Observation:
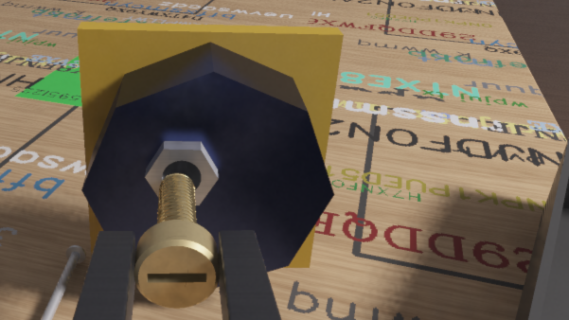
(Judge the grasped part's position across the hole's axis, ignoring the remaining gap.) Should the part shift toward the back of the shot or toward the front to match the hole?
Toward the front
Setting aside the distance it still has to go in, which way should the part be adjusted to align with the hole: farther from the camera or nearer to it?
Nearer
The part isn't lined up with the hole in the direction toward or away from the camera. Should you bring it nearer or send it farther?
Nearer
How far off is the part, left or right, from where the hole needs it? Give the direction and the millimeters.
1 mm left
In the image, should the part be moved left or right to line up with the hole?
Right
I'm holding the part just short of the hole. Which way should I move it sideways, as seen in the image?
Right.
